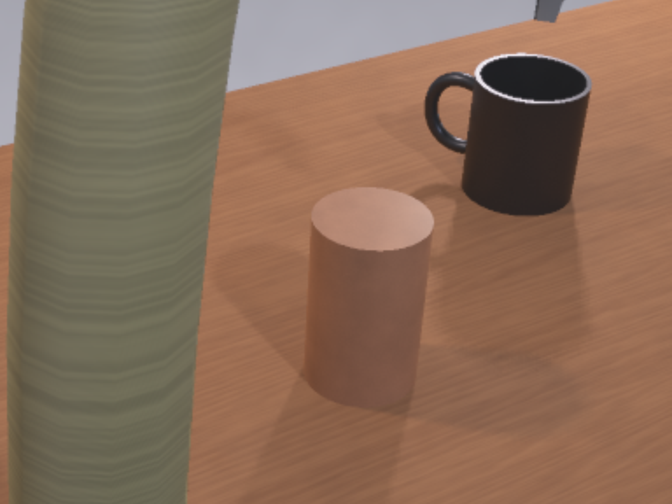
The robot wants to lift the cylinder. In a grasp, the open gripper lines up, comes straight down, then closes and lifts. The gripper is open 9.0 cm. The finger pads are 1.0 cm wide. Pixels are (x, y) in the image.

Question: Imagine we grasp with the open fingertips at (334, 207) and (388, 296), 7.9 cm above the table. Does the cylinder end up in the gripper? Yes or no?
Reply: Yes
